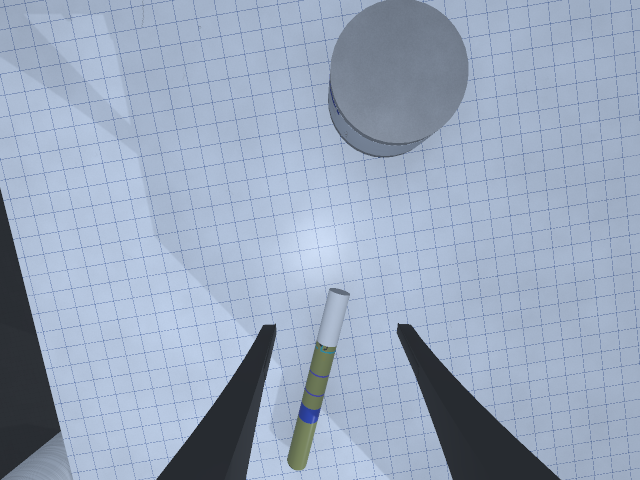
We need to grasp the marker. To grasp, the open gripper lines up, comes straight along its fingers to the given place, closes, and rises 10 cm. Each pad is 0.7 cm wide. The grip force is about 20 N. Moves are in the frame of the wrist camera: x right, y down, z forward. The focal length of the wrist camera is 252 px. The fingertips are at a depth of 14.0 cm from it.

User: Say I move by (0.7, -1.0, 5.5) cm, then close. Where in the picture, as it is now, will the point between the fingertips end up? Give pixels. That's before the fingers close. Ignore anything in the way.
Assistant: (340, 290)

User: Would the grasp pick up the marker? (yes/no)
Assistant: yes

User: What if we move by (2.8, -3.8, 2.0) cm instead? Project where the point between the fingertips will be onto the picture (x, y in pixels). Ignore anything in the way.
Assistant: (379, 257)

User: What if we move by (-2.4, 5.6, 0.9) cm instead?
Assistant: (295, 418)

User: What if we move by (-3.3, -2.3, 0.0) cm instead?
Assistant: (276, 286)

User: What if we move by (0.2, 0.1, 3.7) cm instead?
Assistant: (336, 311)

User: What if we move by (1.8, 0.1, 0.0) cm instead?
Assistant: (369, 329)

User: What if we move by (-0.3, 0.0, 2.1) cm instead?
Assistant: (330, 316)

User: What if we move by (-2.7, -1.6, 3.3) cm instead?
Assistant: (294, 287)
